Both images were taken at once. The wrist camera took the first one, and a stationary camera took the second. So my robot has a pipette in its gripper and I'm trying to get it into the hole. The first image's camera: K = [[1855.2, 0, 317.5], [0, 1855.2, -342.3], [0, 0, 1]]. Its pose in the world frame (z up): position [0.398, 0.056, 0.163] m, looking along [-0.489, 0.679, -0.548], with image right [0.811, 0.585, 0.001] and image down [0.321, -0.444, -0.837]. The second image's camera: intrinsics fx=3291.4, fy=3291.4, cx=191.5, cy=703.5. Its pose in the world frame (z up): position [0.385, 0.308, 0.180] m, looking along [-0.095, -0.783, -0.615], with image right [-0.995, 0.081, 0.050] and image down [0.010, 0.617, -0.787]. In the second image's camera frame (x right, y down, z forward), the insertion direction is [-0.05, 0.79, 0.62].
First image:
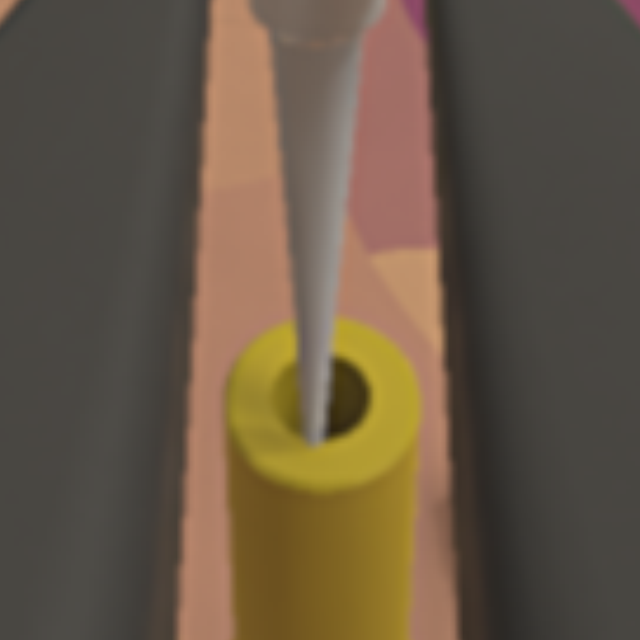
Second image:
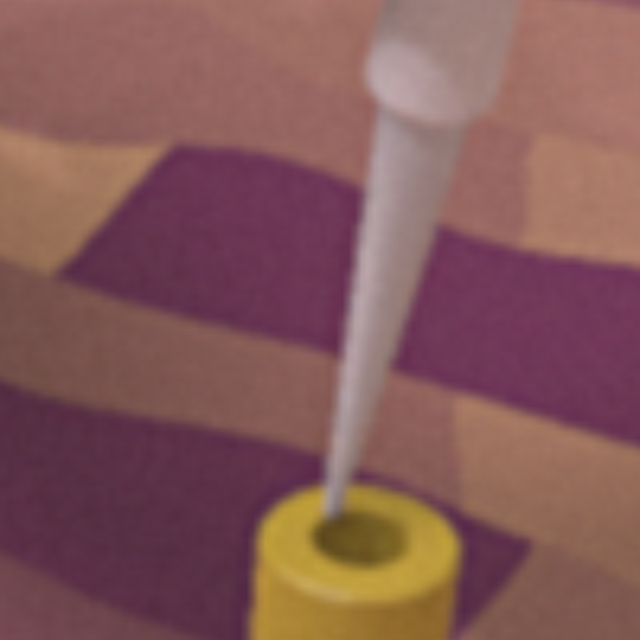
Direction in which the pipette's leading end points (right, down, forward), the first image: [-0.01, 0.91, 0.42]
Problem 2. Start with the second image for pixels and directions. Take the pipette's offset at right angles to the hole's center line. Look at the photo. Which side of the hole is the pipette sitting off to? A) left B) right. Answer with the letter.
A
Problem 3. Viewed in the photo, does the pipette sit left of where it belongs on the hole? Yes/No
Yes
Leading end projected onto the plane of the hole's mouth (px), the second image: (332, 513)
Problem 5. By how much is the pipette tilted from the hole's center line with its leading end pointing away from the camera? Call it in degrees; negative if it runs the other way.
6
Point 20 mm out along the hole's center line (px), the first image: (322, 204)
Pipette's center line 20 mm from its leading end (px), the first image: (314, 211)
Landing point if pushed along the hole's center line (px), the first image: (313, 441)
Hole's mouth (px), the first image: (321, 396)
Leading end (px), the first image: (313, 439)
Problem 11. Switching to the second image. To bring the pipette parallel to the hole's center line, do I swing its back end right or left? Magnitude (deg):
Left, 6 degrees
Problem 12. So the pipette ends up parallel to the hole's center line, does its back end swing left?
Yes
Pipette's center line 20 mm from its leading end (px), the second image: (384, 286)
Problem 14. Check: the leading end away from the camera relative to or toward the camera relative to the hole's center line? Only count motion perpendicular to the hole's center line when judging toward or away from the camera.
Away
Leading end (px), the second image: (332, 510)
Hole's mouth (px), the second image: (360, 539)
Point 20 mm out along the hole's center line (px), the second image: (384, 292)
